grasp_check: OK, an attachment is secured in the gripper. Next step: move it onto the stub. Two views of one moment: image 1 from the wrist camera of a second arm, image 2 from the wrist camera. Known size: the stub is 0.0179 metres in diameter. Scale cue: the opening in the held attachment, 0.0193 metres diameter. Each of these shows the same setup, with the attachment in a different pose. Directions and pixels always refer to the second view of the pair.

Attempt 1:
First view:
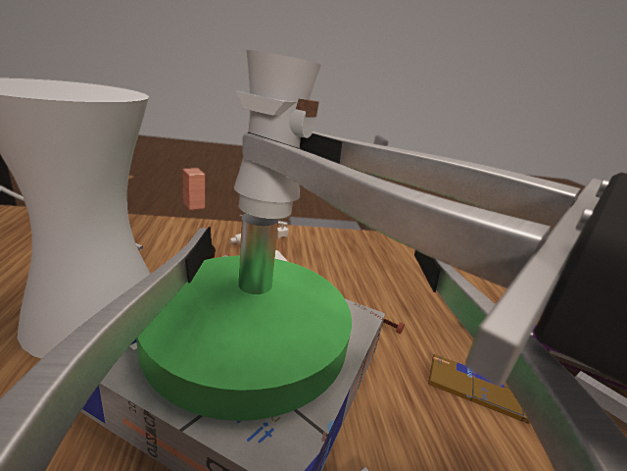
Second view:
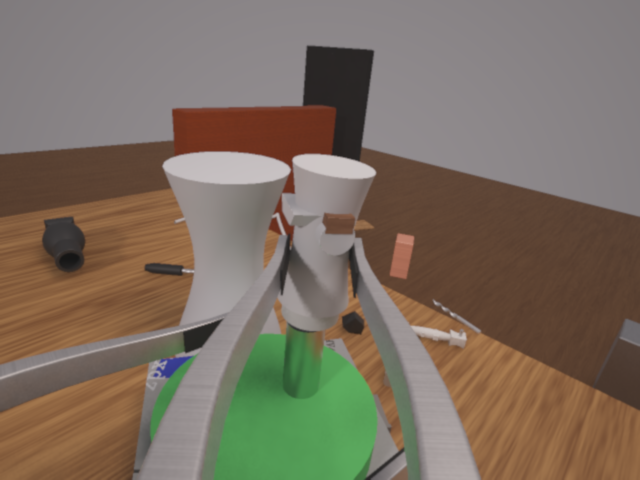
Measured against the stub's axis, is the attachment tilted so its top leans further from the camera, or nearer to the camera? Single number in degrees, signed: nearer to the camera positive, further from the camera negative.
0
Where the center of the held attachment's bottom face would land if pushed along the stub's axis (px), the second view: [309, 322]

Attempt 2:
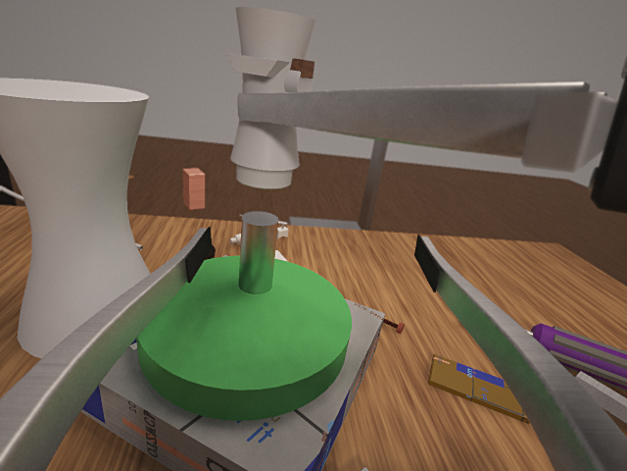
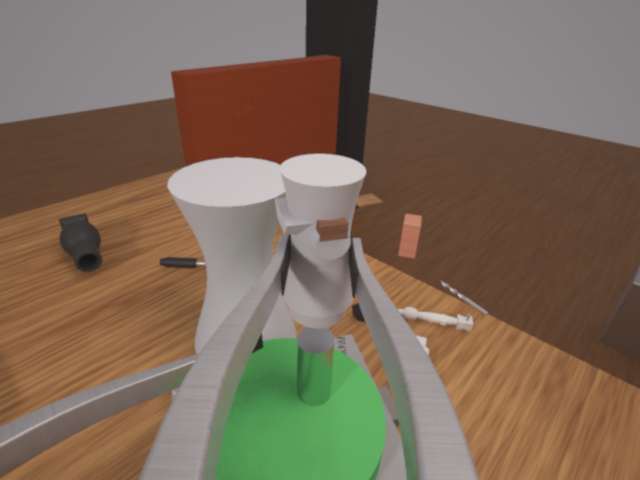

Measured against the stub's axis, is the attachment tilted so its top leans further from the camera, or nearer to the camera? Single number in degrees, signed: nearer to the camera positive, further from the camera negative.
0
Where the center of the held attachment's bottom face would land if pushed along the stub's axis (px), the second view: [316, 339]
